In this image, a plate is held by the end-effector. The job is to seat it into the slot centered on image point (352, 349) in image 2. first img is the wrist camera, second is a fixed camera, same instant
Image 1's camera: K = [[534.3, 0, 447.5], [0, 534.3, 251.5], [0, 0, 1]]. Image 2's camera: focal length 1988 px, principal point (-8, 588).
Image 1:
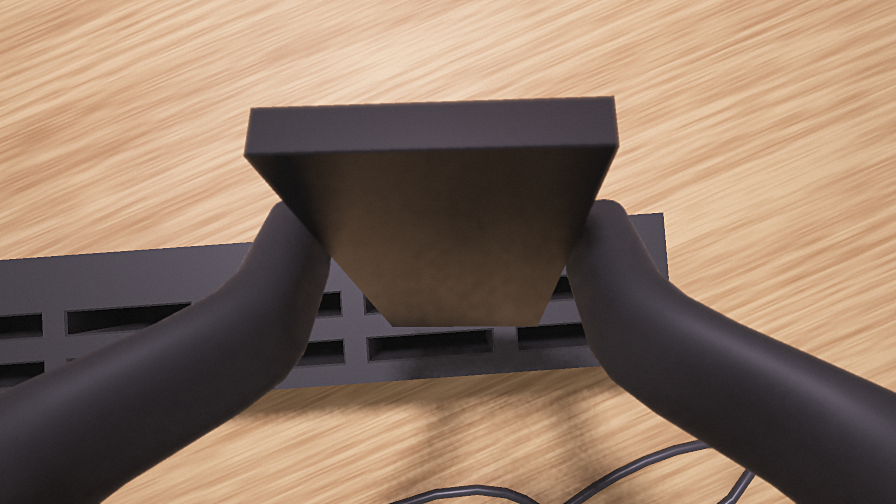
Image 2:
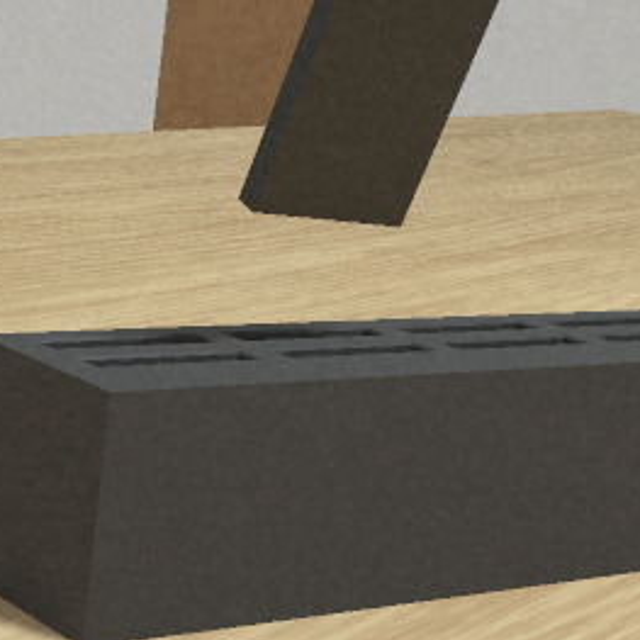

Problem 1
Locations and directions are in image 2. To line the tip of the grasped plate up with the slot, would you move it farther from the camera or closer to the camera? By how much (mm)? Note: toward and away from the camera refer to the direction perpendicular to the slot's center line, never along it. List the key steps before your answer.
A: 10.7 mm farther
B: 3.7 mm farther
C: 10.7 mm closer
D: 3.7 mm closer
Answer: Leading end at (320, 213), slot at (352, 349)
Gap along the axis ≈ 25.3 mm
Pushed straight in, it lands at (301, 346)
Its miss has a component of 3.8 px closer to the camera
Scale that way ≈ 1.02 px/mm
Offset = 3.8 / 1.02 = 3.7 mm
Answer: B

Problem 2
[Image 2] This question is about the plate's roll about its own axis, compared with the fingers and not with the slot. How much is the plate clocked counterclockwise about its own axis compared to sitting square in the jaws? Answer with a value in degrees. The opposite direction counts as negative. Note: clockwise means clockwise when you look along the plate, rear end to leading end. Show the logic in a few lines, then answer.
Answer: Across its leading end, its midline runs from (245, 206) to (393, 221)
Square in the fingers, that would run from (245, 206) to (392, 220)
So it's rolled about 1° clockwise
Answer: -1

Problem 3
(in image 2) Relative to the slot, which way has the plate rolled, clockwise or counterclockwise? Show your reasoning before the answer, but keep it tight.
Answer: Across its leading end, its midline runs from (245, 206) to (393, 221)
Matched to the slot, that would run from (248, 209) to (389, 218)
So it's rolled about 4° clockwise
Answer: Clockwise

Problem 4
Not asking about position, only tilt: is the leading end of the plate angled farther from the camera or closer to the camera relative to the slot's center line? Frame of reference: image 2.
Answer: Farther
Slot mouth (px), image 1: (427, 297)
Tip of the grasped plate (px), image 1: (464, 315)
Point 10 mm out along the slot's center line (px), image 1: (426, 299)
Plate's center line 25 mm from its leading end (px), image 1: (459, 289)
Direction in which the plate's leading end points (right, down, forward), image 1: [0.07, 0.32, 0.94]
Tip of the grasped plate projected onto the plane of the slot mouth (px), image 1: (461, 308)

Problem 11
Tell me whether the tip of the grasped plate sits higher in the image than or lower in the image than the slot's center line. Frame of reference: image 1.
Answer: Lower

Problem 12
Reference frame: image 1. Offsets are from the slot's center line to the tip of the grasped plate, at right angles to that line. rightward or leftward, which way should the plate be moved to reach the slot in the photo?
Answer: leftward

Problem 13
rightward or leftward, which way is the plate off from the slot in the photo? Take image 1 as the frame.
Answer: rightward
